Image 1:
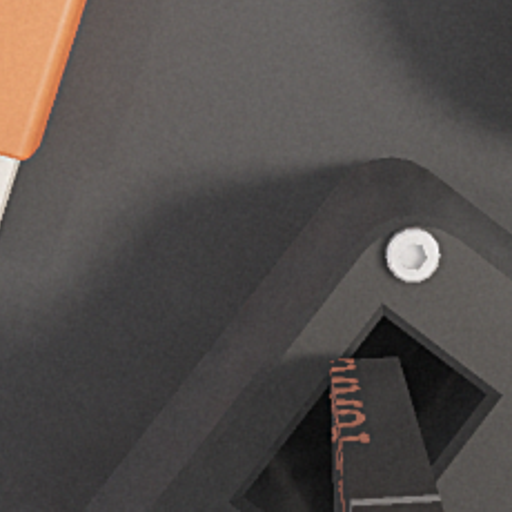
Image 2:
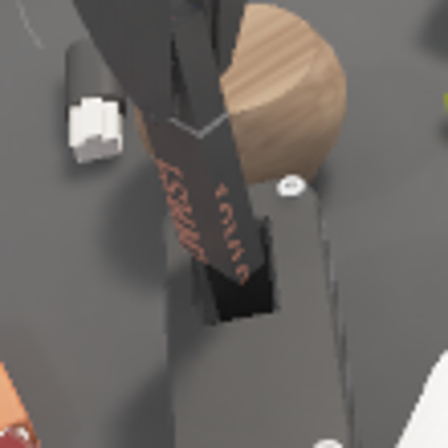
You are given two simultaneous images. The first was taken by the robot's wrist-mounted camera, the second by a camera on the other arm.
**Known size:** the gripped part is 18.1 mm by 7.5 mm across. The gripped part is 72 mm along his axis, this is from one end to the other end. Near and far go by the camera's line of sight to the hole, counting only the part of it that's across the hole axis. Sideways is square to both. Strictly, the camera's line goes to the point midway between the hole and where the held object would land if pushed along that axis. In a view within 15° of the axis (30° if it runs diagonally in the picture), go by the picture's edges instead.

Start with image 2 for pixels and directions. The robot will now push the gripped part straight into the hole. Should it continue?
No. Turn the gripped part 39.6° clockwise, as seen from its tail end. Then guide it straight in.
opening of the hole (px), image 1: (366, 448)
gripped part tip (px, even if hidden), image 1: (365, 437)
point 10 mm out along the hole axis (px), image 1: (372, 480)
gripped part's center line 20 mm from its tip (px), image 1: (378, 503)
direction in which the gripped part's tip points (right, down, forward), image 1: [-0.08, 0.00, 1.00]
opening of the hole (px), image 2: (234, 270)
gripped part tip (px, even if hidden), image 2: (223, 257)
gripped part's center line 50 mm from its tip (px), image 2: (176, 84)
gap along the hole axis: 0.3 cm
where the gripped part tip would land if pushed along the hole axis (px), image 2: (226, 266)
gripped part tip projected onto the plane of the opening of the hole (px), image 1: (364, 428)

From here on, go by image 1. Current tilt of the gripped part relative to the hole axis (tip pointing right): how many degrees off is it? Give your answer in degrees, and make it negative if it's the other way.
-0.2

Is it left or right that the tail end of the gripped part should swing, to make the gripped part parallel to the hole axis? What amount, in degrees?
left, 0.2°
